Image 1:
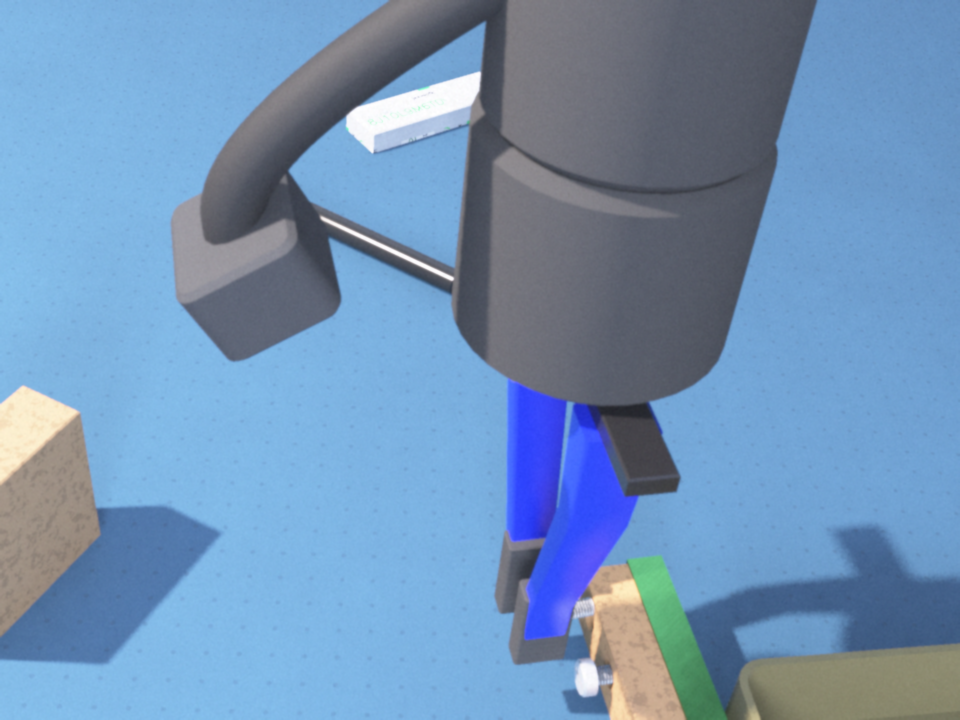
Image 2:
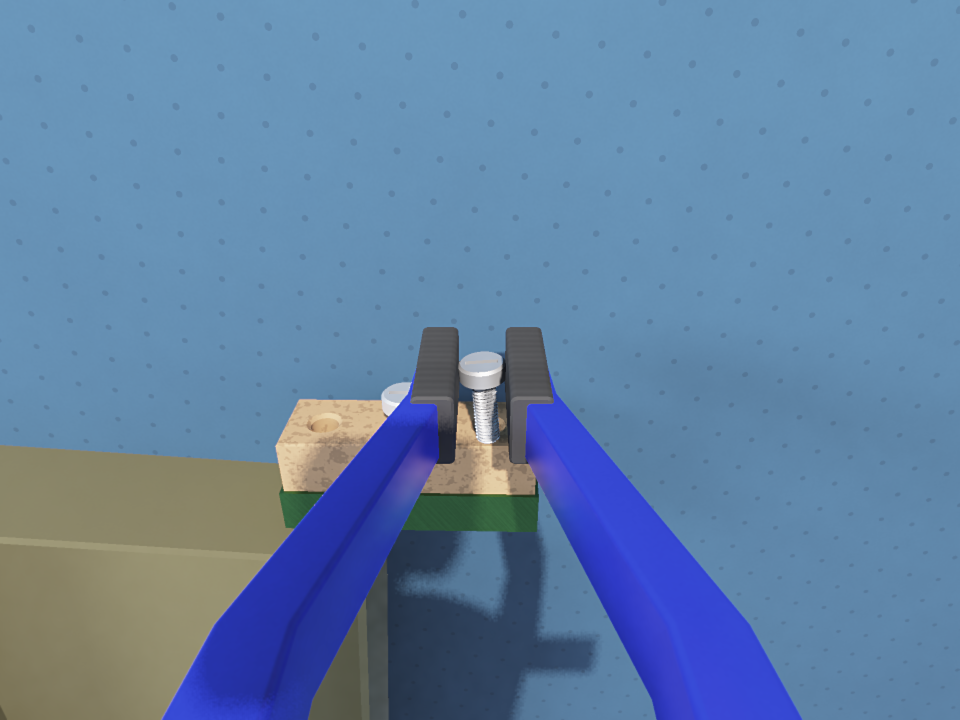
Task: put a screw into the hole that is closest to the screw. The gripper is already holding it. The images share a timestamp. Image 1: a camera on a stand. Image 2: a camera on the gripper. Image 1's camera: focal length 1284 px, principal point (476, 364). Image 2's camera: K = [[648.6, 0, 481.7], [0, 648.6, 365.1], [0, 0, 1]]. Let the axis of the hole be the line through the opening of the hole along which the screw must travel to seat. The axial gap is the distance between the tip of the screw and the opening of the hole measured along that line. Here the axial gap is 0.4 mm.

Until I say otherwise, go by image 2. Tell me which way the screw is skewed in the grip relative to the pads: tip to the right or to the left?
Right
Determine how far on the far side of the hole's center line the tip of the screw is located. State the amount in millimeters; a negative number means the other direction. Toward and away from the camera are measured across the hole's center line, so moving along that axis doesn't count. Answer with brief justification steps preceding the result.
Image 2: tip at (488, 437), hole at (487, 424)
Image 1: tip at (591, 606), hole at (589, 618)
Let g be the gap along the axis, d the offset away from image 2's camera, and s the offset to the right in image 2
s ≈ 0.1 mm
In image 2 it looks -3.1 mm out along the axis: 0.83 g + 0.56 d = -3.1
In image 1 it looks -3.6 mm across the axis (down is positive): 0.57 d - 0.82 s = -3.6
Solving: g = 0.4 mm, d = -6.2 mm
So: -6.2
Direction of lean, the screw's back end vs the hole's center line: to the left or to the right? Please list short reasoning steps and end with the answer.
Tip at (488, 437)
20 mm back along its center line: (482, 368)
If it were straight, that would be at (488, 368)
The difference has a component of 6.6 px to the left
At about 4.22 px/mm, that's 6.6 / 4.22 = 1.6 mm
Its back end leans asin(1.6 / 20) = 5° that way, so its tip points to the right
So: Left
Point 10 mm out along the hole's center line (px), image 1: (559, 621)
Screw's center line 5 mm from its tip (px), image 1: (576, 609)
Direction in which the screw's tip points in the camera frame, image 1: [0.95, -0.13, 0.28]
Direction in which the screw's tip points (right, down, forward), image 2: [0.08, 0.87, 0.49]
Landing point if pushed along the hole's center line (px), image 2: (488, 438)
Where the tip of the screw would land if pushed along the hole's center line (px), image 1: (592, 606)
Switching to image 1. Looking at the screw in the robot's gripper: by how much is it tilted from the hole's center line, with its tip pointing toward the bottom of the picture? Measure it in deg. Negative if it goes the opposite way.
-3
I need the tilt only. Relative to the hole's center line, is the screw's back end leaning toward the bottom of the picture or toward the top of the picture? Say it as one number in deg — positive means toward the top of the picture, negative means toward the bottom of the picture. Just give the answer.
-3
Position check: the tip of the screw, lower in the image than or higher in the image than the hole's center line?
Higher
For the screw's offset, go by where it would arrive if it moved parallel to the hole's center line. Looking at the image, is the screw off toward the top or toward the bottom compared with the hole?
It's off toward the top of the image.
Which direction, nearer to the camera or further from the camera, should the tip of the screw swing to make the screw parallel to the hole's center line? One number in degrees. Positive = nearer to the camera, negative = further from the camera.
3
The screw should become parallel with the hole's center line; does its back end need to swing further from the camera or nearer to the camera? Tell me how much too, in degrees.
3° further
